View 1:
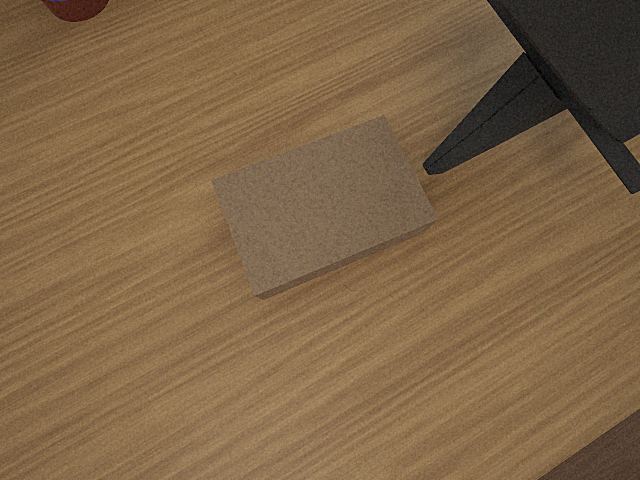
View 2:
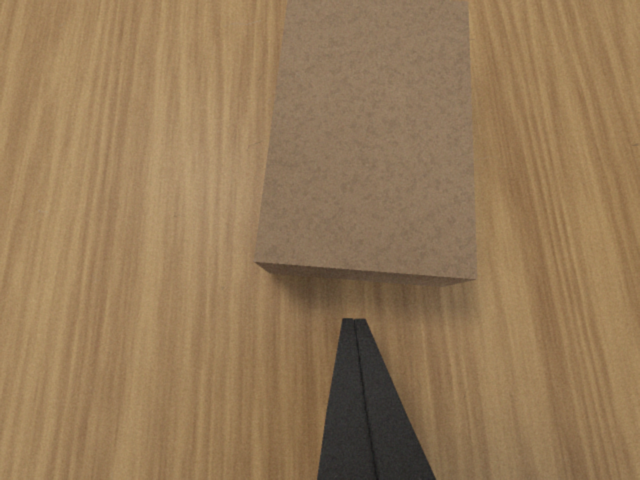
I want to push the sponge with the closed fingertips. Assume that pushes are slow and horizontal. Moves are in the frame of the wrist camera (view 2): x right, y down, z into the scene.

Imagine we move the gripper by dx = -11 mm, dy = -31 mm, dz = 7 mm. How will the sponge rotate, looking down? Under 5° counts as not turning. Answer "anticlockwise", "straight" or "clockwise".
clockwise
